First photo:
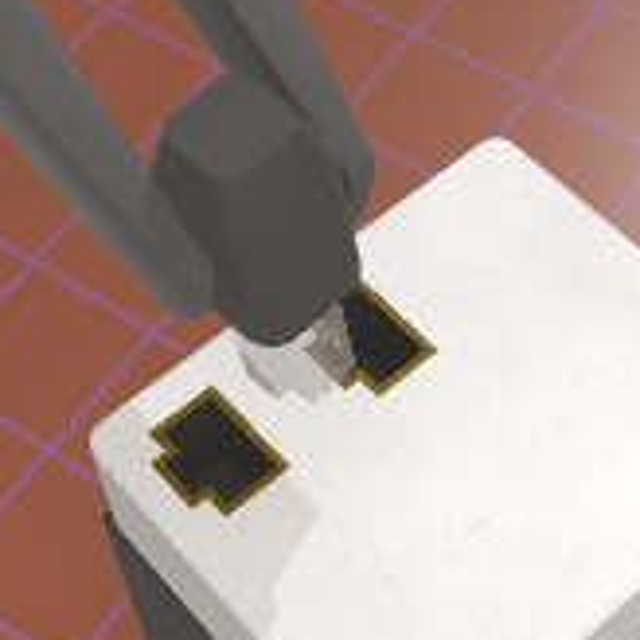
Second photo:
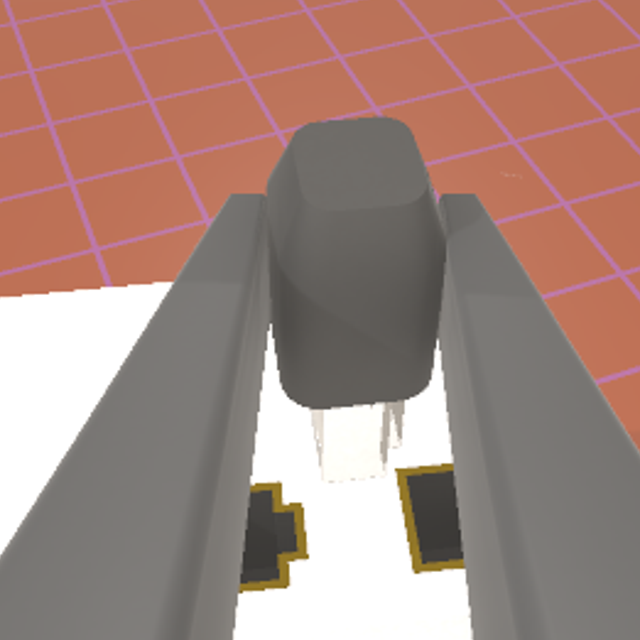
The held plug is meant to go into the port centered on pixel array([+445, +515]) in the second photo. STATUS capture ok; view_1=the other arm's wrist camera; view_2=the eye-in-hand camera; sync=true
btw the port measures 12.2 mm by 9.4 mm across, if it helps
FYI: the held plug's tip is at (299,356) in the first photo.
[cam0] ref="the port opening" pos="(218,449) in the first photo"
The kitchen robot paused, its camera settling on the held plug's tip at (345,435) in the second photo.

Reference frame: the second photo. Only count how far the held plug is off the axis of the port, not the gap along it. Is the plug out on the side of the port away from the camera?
Yes
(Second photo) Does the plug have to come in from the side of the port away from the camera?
Yes
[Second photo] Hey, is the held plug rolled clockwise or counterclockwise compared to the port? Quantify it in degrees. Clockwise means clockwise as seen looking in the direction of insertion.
2.8 degrees counterclockwise
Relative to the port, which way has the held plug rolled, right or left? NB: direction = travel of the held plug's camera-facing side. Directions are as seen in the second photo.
Right
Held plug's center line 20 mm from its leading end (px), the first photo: (266,247)
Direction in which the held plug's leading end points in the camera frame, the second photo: [-0.03, 0.67, 0.74]
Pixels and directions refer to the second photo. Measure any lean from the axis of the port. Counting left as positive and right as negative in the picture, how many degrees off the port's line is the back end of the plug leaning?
-3.3°
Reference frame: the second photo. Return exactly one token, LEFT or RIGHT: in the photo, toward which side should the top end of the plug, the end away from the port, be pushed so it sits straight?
LEFT
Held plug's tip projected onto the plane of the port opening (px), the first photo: (306,410)
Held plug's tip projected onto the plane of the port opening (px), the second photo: (347,504)
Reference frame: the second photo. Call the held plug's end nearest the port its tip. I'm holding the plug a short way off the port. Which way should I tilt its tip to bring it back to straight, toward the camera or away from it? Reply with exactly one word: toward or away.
toward
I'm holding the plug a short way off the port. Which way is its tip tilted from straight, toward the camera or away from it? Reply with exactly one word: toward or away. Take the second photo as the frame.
away
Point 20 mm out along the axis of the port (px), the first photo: (198,357)
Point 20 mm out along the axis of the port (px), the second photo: (450,394)
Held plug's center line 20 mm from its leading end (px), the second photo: (351,311)
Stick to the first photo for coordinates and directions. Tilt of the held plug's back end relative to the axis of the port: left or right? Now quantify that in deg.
4.9 degrees left
